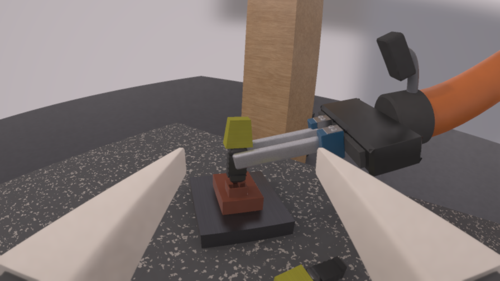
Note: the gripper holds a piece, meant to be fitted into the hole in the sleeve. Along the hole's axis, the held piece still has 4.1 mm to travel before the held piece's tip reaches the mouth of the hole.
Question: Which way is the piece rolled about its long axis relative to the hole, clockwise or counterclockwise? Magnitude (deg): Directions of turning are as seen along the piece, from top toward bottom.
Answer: Can't tell exactly from this view: somewhere between 14° clockwise and 17° counterclockwise. I'd look again from closer, or from another side.
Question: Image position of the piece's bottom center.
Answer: [236, 180]
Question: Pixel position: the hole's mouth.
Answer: [236, 183]
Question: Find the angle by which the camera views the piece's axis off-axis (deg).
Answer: 60
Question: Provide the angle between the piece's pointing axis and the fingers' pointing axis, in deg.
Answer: 74
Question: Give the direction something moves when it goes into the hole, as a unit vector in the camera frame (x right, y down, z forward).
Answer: [-0.06, 0.93, 0.37]
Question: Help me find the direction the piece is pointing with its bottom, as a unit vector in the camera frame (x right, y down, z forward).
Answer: [-0.07, 0.93, 0.37]
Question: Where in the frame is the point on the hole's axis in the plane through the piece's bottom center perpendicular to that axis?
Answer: [236, 180]
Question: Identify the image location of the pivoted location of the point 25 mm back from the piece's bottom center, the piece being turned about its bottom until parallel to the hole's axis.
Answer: [236, 160]
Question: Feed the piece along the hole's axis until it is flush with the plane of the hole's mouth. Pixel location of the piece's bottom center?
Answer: [235, 183]
